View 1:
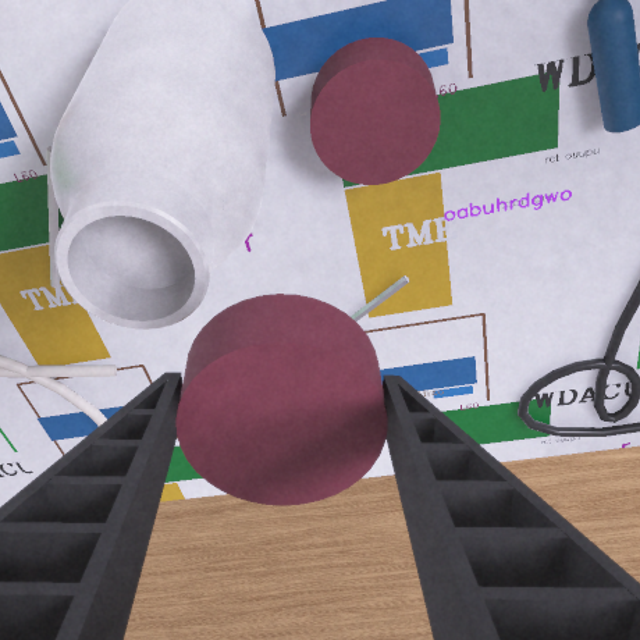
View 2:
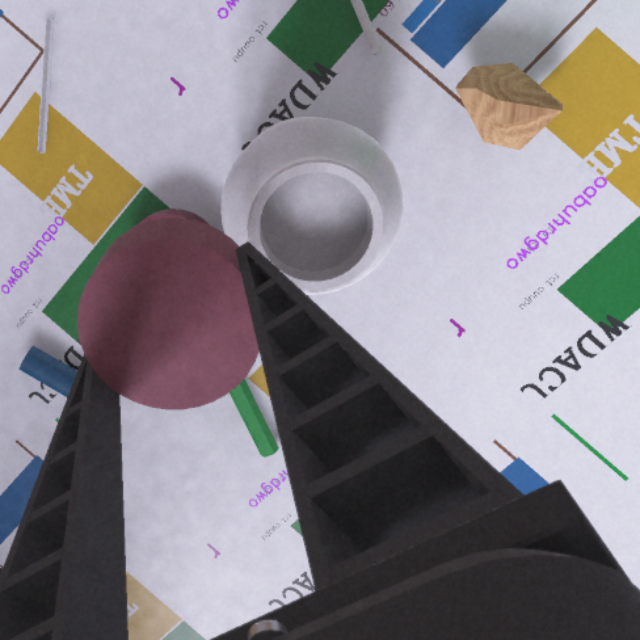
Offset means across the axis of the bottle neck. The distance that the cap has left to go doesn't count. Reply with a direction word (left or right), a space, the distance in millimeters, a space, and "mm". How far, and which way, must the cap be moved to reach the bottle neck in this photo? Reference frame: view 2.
right 38 mm
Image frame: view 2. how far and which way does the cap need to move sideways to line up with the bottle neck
38 mm right
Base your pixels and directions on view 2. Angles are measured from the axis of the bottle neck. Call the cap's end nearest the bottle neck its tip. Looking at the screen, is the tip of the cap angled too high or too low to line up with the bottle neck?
Too high
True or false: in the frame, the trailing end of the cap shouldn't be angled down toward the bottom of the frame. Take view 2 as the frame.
True
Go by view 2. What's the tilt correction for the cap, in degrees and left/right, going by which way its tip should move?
3° right
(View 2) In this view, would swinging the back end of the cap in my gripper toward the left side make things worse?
No
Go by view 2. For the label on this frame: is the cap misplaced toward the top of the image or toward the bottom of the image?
Bottom
